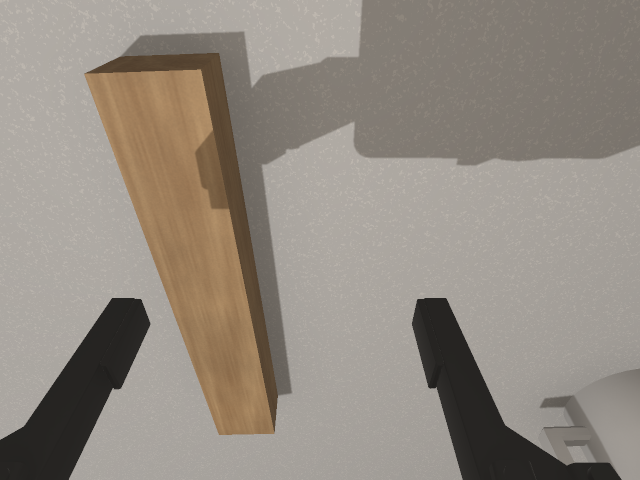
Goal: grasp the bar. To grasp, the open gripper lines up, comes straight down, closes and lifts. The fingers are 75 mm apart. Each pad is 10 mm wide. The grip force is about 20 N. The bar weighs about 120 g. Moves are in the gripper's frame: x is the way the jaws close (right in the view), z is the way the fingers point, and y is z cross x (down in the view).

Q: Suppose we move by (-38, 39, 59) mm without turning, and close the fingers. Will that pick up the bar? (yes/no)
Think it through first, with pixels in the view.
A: Open fingertips: (131, 276) and (293, 276)
Their height above the table: 13 mm
Way in: clear.
The fingers overlap it by 12 mm from their tips.
Width at the pads: 34 mm
Once gripped, the pads press on it head-on.
Weight: about 120 g
Center of mass: (219, 297), 15 mm horizontally from the middle of where it's gripped
The pads can hold that.
Answer: yes
